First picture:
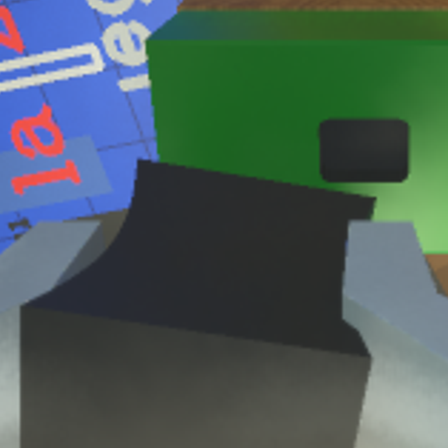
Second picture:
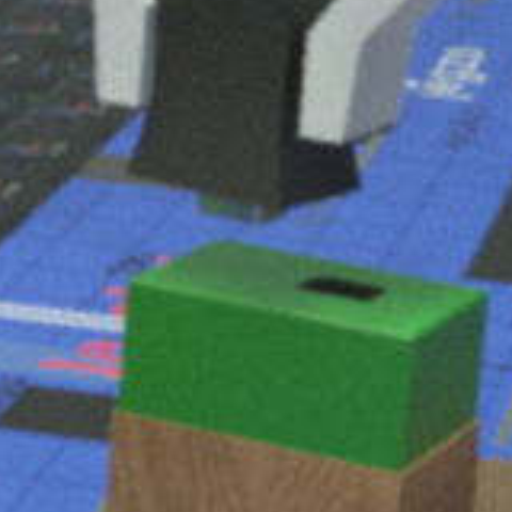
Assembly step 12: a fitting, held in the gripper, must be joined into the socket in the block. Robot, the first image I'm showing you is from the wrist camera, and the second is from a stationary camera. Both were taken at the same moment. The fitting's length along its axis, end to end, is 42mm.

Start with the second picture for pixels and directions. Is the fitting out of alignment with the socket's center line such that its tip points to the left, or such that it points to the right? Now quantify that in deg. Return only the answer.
0 degrees
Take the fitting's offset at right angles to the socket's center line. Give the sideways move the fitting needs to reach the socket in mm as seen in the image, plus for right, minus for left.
+17.6 mm
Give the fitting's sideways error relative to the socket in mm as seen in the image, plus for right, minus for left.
-17.6 mm
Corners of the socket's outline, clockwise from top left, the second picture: (292, 288), (317, 275), (391, 289), (367, 303)
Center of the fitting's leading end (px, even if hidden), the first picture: (254, 240)
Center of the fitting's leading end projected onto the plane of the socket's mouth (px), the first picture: (265, 206)
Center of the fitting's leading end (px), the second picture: (241, 214)
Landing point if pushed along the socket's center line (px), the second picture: (235, 283)
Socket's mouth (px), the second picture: (342, 288)
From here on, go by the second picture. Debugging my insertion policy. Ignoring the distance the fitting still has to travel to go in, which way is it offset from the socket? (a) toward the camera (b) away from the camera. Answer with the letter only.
a
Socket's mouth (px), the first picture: (364, 151)
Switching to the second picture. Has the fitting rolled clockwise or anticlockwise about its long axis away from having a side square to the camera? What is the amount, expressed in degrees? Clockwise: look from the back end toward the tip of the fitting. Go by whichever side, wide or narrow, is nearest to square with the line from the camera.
35 degrees clockwise
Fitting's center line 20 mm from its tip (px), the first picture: (229, 315)
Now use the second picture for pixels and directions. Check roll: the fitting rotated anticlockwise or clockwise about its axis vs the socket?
Clockwise
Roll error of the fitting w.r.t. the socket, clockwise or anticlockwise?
Clockwise
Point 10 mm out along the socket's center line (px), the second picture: (347, 230)
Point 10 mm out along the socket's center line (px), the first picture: (362, 176)
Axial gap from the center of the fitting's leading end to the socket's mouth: 11.7 mm
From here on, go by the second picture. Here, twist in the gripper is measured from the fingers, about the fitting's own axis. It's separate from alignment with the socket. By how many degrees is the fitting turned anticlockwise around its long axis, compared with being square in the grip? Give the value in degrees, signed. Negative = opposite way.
-10
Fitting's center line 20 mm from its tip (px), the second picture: (251, 95)
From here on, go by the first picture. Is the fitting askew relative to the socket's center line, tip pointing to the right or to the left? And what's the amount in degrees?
0 degrees
